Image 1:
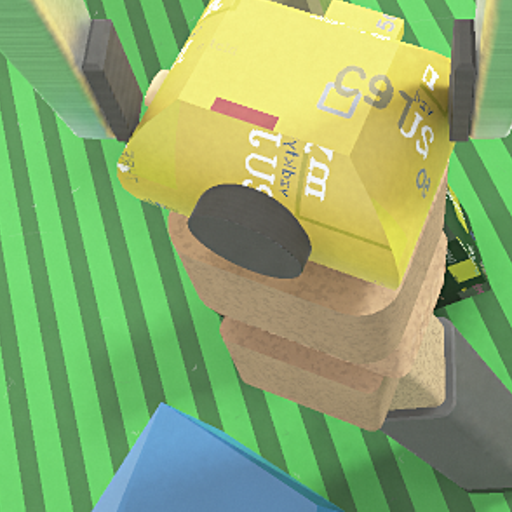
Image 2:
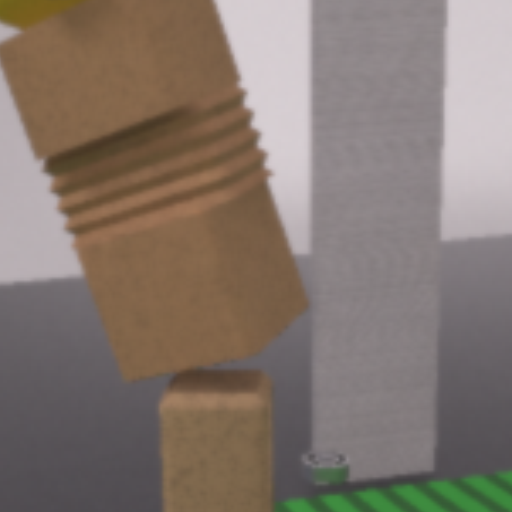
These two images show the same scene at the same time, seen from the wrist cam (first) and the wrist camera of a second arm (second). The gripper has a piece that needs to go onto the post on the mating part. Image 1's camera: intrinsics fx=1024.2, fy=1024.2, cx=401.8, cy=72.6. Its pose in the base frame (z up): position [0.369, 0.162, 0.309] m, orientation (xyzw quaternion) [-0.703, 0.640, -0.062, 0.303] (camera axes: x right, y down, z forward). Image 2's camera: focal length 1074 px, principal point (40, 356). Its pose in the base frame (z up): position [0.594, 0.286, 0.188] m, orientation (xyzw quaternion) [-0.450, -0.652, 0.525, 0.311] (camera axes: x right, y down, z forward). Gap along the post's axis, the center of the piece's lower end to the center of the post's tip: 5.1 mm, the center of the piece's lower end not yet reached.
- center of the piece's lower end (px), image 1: (336, 336)
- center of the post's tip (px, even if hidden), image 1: (346, 313)
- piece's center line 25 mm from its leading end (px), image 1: (327, 287)
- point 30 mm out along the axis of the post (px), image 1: (283, 255)
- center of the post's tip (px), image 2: (217, 380)
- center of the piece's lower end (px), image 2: (218, 343)
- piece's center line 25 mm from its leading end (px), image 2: (170, 211)
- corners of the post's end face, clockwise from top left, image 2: (180, 369), (260, 369), (257, 393), (171, 392)
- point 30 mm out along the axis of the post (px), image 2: (212, 207)
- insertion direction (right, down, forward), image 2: [0.07, 0.96, 0.26]
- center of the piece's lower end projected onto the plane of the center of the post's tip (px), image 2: (218, 371)
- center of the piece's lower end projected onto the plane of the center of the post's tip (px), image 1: (346, 344)

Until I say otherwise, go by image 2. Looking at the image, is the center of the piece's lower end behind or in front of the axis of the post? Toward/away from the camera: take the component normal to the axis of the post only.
behind

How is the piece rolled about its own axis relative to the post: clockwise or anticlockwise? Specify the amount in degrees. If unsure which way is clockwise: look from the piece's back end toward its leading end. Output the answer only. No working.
clockwise, 20°

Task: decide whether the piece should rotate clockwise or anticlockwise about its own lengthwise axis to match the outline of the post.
anticlockwise

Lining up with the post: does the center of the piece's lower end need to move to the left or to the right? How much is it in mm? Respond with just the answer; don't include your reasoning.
left, 0.3 mm

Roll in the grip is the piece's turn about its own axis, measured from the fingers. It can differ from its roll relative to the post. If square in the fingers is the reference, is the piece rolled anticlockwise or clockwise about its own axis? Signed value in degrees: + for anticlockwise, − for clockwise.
-20

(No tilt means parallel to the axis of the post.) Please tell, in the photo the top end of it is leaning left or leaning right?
left

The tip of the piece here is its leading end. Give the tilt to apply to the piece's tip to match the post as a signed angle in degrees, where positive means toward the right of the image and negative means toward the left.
-17°

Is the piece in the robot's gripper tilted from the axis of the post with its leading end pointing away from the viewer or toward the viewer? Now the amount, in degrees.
toward, 1°
